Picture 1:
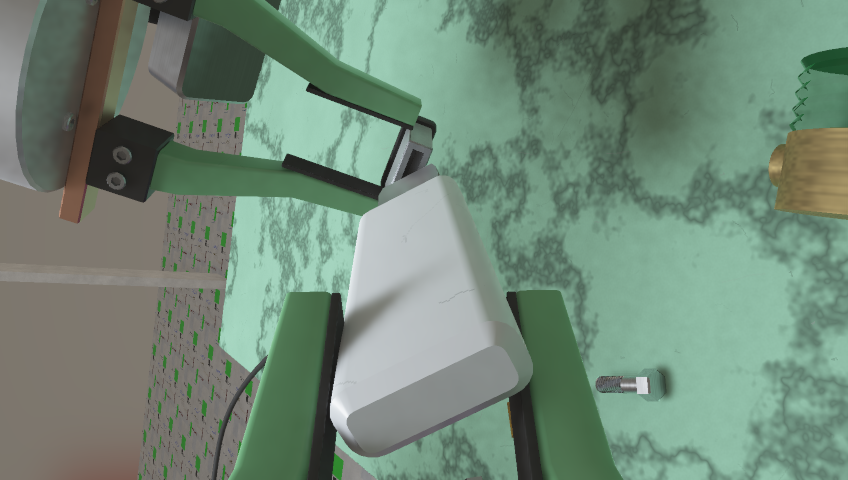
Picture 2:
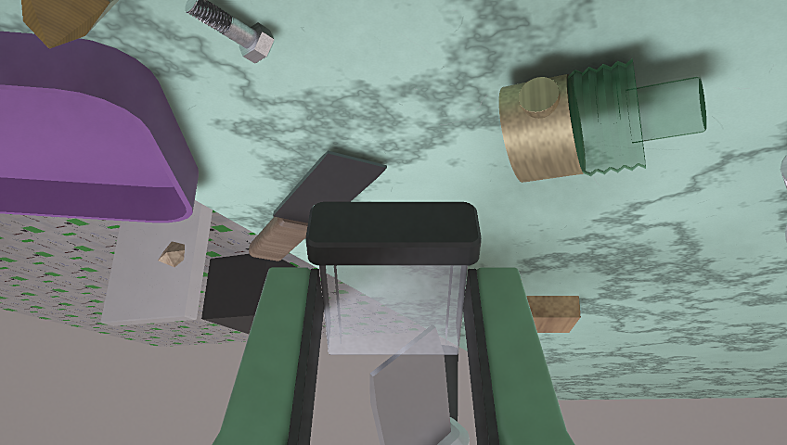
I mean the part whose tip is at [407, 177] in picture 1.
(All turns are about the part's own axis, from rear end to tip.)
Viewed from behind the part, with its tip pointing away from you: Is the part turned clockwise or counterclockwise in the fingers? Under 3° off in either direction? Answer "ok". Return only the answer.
Counterclockwise

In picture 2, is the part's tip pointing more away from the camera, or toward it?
Toward

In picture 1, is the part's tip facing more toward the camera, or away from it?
Away

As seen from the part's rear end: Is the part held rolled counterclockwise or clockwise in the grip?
Counterclockwise

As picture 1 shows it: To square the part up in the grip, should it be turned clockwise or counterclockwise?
Clockwise

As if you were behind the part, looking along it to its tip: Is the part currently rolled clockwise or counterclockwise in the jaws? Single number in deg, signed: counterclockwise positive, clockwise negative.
27
